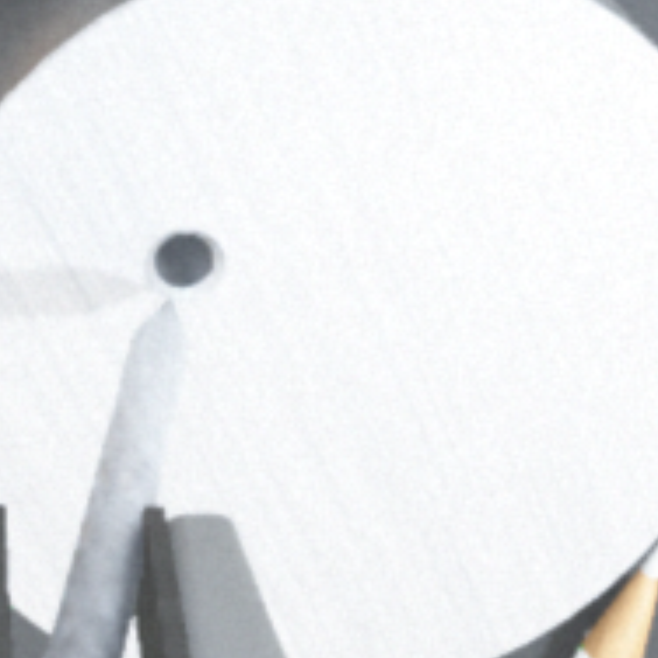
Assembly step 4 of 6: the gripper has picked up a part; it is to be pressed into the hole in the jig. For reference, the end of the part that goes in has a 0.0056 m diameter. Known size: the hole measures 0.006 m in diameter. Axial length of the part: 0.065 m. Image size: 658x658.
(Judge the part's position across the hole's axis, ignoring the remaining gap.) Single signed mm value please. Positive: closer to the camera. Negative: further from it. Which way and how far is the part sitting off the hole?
-2
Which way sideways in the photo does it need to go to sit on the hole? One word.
right
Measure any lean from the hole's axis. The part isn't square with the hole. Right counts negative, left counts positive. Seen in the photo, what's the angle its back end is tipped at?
12°
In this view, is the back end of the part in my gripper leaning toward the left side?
Yes
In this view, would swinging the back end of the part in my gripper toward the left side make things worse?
Yes
